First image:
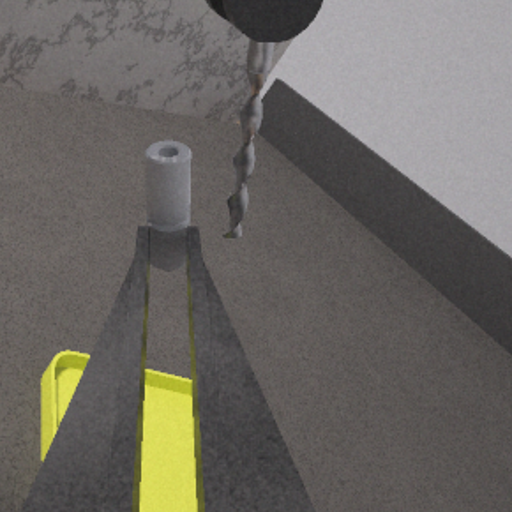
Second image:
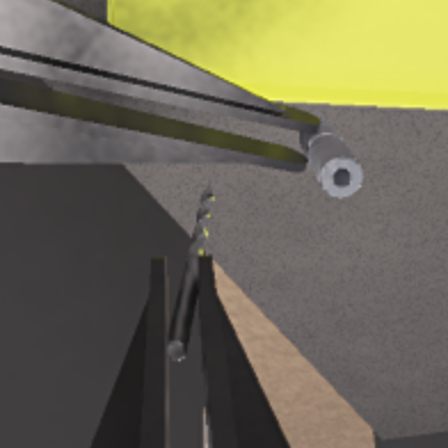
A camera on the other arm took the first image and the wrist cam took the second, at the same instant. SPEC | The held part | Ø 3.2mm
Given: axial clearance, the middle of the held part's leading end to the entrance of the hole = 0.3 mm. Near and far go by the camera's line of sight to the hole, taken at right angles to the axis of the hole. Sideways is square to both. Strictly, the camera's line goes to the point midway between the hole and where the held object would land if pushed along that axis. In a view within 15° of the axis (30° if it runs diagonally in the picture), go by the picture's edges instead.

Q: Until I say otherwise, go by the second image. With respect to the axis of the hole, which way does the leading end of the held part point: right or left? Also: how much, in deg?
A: right, 8 deg
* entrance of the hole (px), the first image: x=168, y=150
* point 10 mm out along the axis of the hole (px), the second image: x=353, y=197
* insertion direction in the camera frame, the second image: [-0.02, -0.29, 0.96]
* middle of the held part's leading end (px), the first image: x=232, y=235
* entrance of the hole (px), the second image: x=341, y=178
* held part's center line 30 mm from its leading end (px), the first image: x=257, y=69
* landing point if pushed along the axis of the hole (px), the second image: x=209, y=191
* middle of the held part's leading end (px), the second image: x=209, y=192
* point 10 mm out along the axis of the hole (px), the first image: x=168, y=105
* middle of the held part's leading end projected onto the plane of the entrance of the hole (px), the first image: x=232, y=236
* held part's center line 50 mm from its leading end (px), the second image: x=179, y=332
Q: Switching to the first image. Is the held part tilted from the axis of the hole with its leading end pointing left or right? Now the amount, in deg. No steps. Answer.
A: left, 3 deg
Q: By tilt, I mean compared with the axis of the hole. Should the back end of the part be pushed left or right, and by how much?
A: Left, 3°
